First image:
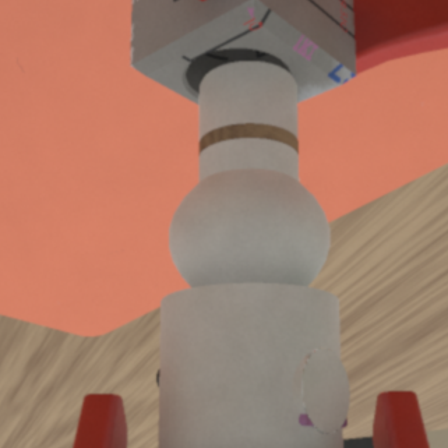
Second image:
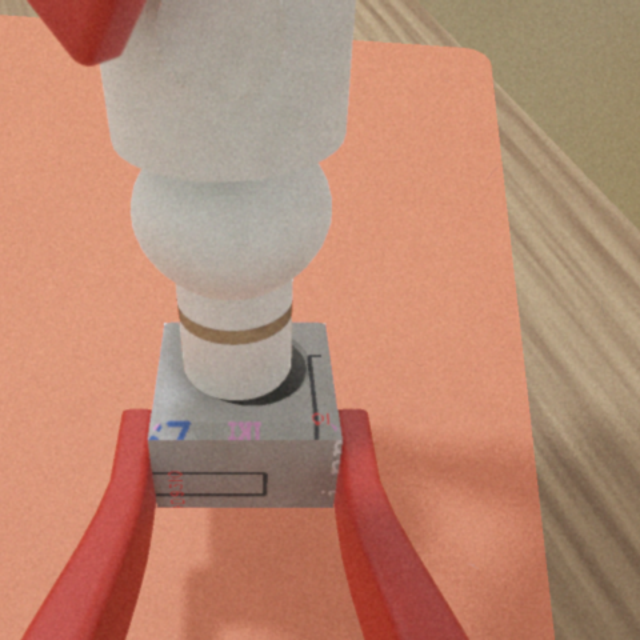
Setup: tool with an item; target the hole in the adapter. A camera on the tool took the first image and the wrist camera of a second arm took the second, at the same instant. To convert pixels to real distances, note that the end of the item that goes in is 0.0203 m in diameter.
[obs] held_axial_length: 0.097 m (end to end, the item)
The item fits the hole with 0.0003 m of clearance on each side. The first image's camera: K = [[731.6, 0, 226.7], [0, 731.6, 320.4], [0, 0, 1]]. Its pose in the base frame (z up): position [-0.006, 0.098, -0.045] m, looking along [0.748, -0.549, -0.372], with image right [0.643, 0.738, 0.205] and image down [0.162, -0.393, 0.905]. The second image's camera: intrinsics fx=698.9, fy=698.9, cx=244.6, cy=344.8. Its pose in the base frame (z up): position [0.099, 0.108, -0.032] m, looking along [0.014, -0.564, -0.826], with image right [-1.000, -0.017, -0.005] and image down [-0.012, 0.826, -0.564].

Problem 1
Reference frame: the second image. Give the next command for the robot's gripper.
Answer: Move the item 2.8 mm right and 0.7 mm away from the camera. Then guide it straight in.
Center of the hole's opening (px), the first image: (236,79)
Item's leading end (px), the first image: (248,85)
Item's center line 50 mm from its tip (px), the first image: (249,323)
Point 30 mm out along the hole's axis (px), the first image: (237,218)
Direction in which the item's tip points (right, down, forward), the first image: [0.00, -0.98, 0.18]
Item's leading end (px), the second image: (237,365)
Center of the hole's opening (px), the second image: (251,364)
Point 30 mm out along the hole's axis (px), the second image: (253,227)
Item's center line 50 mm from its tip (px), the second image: (227,103)
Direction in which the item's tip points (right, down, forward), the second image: [0.02, 0.78, 0.63]
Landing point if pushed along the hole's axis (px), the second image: (237,366)
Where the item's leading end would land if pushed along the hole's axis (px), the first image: (248,83)
